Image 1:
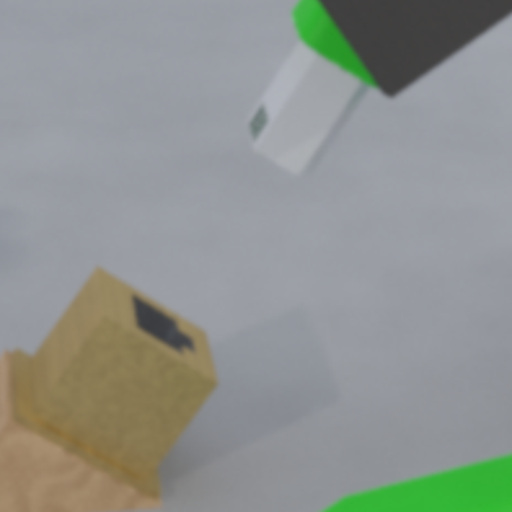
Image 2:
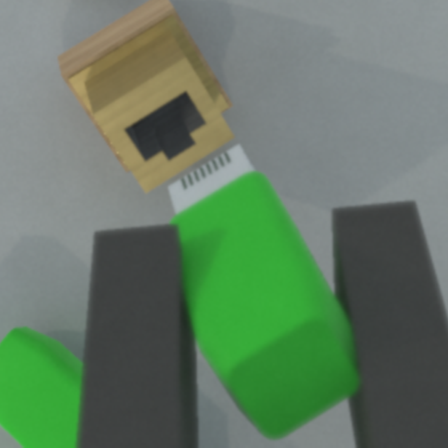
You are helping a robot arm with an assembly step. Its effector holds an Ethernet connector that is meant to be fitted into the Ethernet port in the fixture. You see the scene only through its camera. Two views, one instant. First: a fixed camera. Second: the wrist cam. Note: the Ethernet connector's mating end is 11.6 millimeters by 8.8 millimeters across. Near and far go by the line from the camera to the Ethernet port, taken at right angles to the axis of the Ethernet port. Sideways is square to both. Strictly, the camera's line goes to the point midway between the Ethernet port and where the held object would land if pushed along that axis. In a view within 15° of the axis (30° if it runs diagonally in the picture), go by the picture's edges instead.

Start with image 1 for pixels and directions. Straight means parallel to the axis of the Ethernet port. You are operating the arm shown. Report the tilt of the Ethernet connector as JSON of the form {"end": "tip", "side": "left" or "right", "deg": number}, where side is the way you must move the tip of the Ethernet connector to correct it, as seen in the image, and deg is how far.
{"end": "tip", "side": "left", "deg": 2.2}
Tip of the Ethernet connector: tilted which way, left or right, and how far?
2.2° to the right
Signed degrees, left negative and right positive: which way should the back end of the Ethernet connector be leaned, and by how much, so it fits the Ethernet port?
+2.2°
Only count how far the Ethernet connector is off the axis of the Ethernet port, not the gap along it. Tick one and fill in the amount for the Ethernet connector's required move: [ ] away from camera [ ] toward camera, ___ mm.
Toward camera, 3 mm
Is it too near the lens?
No
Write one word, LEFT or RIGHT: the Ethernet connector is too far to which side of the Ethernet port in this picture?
LEFT
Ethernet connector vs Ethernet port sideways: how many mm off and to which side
1 mm, left
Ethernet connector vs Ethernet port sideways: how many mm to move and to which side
1 mm, right
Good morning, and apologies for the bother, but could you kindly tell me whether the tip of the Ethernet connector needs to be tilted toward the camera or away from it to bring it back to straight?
Toward
